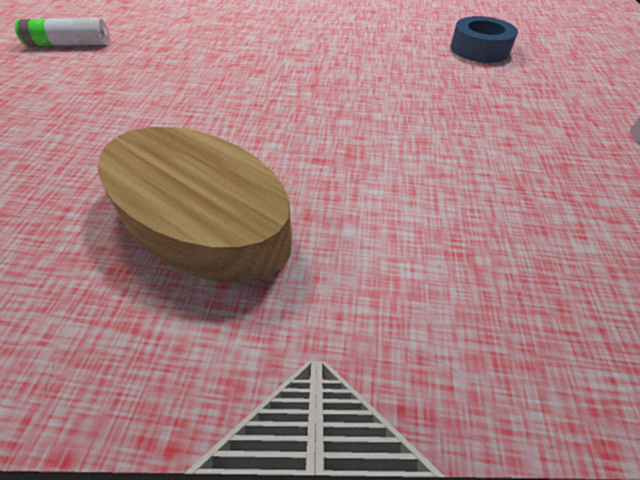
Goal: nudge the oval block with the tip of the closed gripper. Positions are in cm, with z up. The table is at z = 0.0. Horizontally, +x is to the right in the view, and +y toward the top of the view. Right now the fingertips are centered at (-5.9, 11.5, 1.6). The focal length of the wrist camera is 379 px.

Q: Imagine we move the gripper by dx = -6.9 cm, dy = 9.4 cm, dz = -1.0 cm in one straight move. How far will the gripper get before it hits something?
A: About 5.8 cm

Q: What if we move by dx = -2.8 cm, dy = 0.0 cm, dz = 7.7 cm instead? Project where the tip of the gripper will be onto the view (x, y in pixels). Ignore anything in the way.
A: (185, 225)

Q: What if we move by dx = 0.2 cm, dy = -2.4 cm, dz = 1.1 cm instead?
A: (322, 432)
